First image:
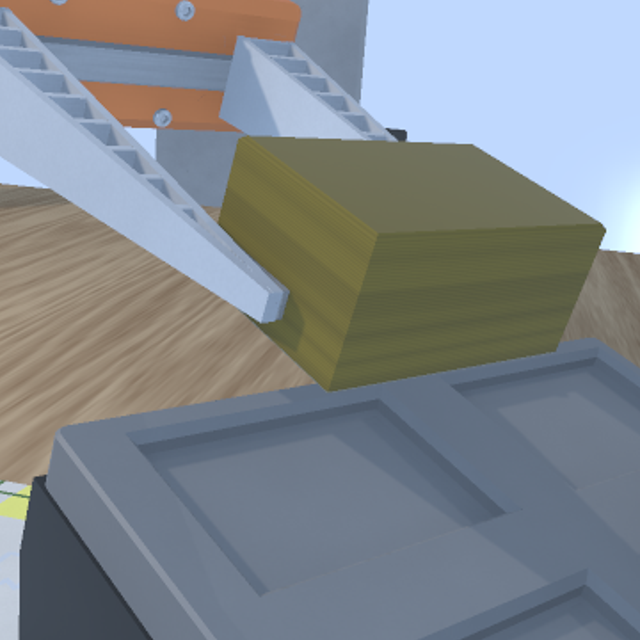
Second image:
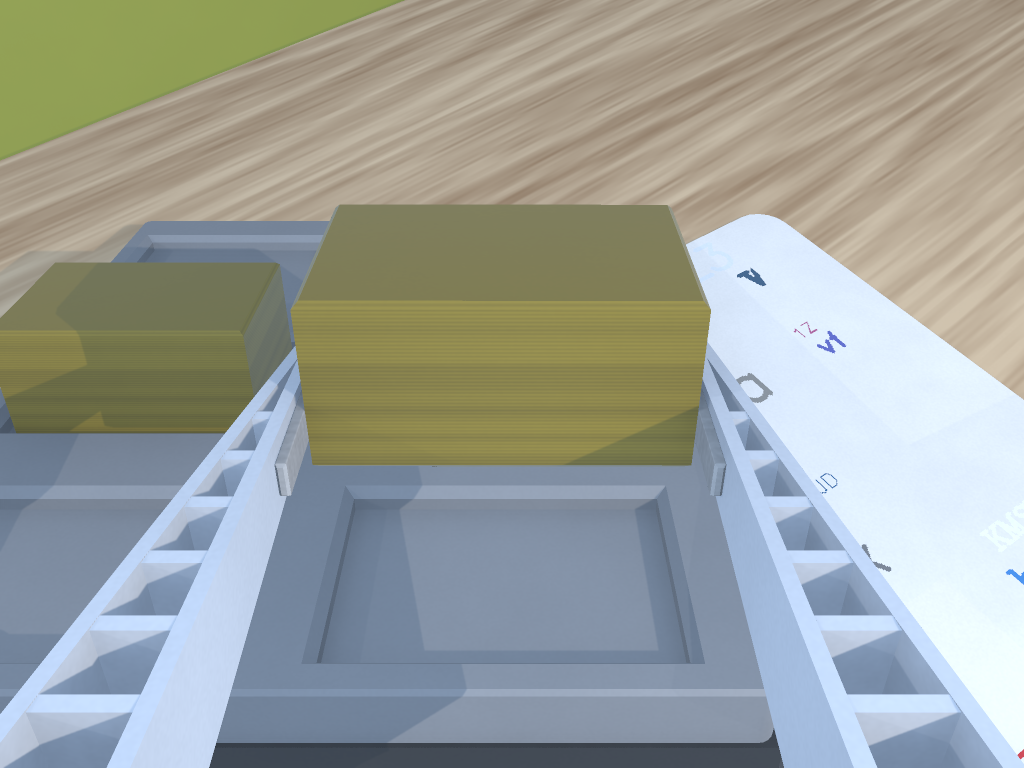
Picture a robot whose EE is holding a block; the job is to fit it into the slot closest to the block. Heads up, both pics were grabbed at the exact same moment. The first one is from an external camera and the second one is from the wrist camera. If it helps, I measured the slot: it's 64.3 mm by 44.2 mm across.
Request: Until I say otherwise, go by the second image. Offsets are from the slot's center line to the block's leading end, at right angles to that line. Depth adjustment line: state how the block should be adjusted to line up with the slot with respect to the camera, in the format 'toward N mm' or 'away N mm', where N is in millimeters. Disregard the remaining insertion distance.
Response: toward 0.7 mm

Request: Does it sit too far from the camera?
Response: Yes.

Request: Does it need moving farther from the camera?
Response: No.
